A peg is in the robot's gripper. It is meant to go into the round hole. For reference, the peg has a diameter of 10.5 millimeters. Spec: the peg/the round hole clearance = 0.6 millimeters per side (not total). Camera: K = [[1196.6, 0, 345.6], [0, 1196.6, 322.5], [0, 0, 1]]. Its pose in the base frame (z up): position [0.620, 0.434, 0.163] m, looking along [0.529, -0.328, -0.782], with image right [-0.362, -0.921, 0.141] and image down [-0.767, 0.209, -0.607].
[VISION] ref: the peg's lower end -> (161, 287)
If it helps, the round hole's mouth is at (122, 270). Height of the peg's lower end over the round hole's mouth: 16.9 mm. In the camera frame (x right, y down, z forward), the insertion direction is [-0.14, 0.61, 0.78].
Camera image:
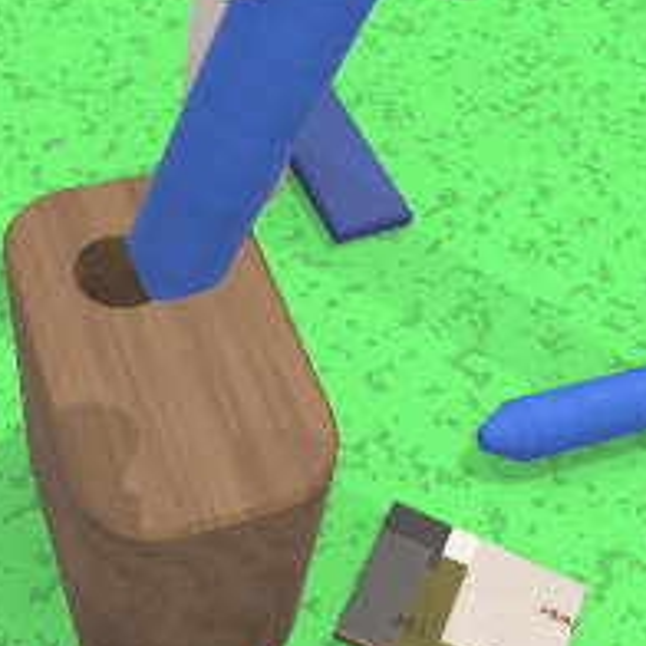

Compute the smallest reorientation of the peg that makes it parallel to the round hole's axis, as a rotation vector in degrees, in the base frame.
[-14, 6, 0]

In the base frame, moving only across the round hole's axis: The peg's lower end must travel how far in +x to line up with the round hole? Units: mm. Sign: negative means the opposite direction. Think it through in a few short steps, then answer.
Move right ≈ -4.3 mm, along [-0.28, -0.96, 0.00]
Move away from the camera ≈ 16.2 mm, along [0.96, -0.28, 0.00]
x: -4.3 × -0.28 + 16.2 × 0.96 = 16.8 mm
=> 16.8

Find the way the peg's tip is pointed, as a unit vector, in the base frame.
[0.10, 0.24, -0.97]

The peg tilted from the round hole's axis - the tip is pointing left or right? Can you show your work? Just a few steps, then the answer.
Tip at (161, 287)
30 mm back along its center line: (260, 83)
If it were straight, that would be at (168, 62)
The difference has a component of 92.4 px right
At about 11.88 px/mm, that's 92.4 / 11.88 = 7.8 mm
Its tail end leans asin(7.8 / 30) = 15° that way, so its tip points left
=> left

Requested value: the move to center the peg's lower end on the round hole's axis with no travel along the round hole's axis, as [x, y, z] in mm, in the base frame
[16.7, -0.3, 0.0]

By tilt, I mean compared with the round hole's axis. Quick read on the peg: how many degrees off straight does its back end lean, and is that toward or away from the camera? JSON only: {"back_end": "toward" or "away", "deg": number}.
{"back_end": "toward", "deg": 2}

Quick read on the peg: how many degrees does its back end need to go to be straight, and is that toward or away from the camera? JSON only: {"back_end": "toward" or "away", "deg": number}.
{"back_end": "away", "deg": 2}

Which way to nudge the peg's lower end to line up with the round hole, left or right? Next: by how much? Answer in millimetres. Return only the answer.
4.3 mm left

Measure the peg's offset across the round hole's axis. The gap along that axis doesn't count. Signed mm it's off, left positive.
-4.3 mm

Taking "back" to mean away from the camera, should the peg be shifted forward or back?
back

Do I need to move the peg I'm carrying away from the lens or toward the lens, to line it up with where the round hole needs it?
I need to move it away from the lens.

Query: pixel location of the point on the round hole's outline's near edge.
(121, 308)

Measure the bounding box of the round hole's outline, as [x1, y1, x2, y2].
[73, 235, 170, 308]

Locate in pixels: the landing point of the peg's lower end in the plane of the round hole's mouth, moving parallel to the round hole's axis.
(158, 379)
